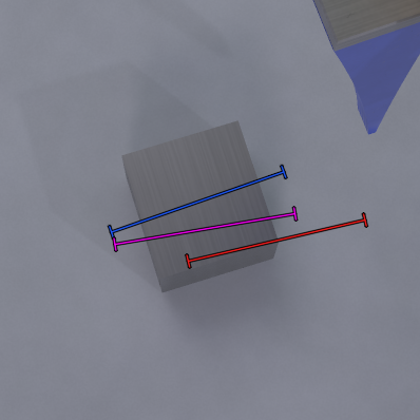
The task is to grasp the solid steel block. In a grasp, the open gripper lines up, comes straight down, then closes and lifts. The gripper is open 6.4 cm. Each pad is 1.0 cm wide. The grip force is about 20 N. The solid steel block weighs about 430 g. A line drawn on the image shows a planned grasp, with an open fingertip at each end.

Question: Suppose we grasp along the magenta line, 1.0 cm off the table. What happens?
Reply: It's held firmly, and lifts cleanly.
